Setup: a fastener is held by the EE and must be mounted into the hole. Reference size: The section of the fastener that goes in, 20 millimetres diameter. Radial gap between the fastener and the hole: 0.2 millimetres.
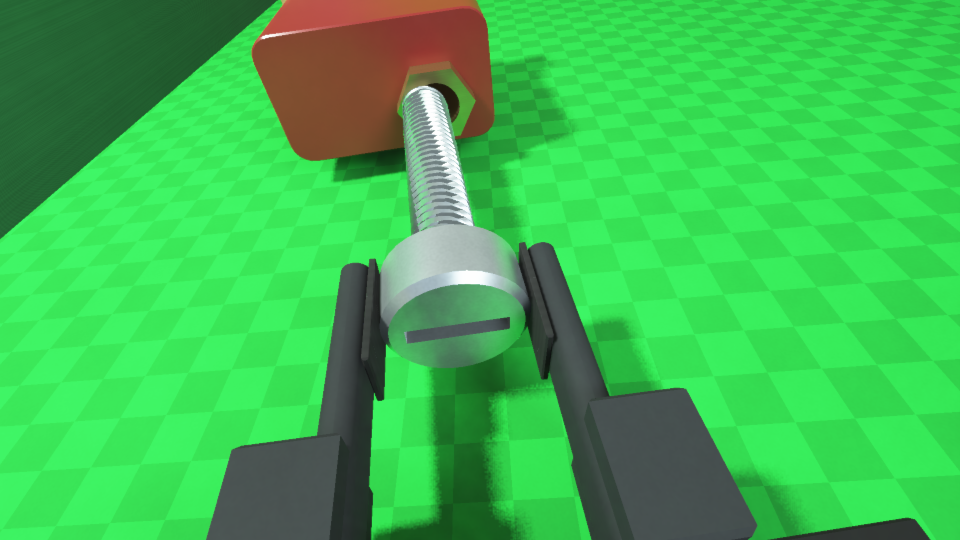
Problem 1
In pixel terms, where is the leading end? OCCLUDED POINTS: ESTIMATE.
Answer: [424, 107]
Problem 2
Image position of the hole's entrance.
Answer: [436, 106]
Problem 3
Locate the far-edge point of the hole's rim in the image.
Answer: [438, 128]
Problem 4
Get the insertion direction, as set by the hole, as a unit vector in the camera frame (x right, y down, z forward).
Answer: [-0.13, -0.69, 0.71]
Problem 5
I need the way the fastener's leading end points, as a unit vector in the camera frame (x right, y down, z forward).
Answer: [-0.16, -0.71, 0.68]
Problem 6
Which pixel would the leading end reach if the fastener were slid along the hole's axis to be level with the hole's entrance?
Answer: [424, 107]
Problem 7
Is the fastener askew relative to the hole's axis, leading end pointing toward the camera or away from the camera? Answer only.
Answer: Toward
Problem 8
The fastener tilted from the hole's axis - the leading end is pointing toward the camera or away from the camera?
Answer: Toward
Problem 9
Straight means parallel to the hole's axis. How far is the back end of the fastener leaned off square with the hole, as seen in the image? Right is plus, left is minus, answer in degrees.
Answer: 1.7°
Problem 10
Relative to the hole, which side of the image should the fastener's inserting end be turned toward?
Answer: Right
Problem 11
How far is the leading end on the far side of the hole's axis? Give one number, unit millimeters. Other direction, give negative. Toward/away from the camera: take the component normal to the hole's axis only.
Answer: -0.3
